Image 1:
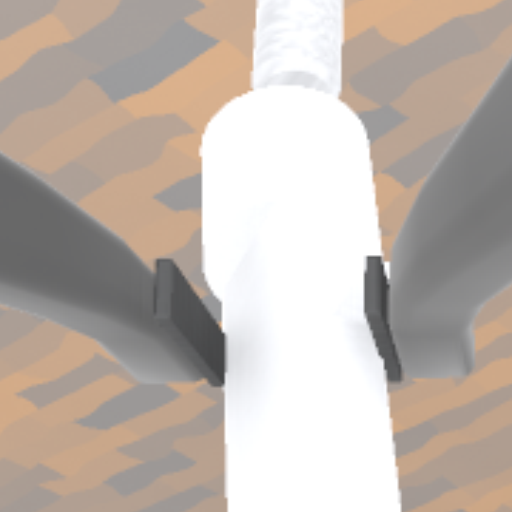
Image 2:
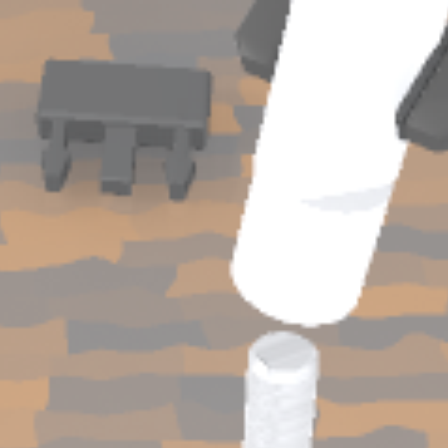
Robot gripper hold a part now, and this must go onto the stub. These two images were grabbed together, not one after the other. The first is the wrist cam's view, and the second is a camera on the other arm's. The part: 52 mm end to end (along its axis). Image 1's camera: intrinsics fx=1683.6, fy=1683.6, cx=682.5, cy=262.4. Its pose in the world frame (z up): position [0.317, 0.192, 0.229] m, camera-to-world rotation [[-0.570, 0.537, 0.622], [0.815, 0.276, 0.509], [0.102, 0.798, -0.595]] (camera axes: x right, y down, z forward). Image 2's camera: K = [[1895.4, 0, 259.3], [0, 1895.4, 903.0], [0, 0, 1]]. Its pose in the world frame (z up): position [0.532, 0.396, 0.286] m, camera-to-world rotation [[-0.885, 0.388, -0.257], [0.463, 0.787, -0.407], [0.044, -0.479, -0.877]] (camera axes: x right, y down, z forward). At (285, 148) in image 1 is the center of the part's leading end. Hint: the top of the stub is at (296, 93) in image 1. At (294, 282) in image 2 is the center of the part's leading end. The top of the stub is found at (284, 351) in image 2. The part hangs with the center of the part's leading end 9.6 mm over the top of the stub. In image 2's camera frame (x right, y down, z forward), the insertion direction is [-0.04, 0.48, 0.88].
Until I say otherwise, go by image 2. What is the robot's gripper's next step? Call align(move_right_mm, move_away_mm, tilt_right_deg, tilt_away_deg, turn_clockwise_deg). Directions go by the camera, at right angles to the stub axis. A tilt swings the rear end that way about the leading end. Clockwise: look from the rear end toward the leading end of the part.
align(-0.7, -2.2, -9, -5, 0)
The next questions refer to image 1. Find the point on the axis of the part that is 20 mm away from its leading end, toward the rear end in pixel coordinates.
(295, 289)
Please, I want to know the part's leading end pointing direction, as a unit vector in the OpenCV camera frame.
[-0.21, -0.69, 0.70]
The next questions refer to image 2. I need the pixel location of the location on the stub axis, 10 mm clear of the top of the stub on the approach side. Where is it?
(288, 292)
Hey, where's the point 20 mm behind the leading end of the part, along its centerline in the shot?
(333, 142)
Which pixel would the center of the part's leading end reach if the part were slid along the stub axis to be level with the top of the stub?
(290, 339)
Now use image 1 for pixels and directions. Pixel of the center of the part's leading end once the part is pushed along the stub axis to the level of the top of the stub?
(289, 78)
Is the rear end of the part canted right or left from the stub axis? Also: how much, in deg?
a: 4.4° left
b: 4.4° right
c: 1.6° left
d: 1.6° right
b
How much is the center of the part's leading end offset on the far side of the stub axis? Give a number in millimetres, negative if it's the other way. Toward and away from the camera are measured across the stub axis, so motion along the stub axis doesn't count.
-2.2
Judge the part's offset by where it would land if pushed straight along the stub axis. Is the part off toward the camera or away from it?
toward
